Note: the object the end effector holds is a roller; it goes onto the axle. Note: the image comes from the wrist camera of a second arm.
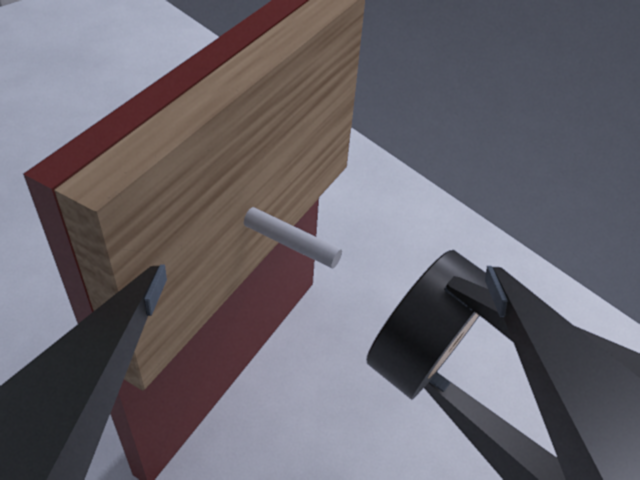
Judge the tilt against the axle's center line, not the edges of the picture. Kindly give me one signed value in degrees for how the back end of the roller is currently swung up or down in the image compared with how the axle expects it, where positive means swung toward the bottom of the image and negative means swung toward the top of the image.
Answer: +11°
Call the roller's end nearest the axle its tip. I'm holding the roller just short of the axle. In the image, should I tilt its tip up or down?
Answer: Down
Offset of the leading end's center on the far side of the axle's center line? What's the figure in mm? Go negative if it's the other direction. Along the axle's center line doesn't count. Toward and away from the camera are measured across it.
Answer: 8.3
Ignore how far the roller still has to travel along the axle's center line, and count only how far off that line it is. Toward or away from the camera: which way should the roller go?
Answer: Toward the camera
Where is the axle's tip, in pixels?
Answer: (336, 259)
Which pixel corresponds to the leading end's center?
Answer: (409, 306)
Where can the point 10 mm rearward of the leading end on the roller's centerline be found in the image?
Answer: (435, 325)
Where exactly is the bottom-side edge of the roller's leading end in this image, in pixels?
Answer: (366, 362)
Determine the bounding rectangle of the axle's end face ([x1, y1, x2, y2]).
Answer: [331, 249, 342, 268]
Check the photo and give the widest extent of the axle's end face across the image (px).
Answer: 21
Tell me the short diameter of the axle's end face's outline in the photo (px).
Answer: 6
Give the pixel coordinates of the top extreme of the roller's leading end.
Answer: (452, 249)
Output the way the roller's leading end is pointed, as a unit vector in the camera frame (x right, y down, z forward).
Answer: [-0.76, -0.58, 0.29]
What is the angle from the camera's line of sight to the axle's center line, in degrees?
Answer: 73
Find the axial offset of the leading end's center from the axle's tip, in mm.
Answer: 26.0
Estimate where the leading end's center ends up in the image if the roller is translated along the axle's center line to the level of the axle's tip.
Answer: (338, 271)
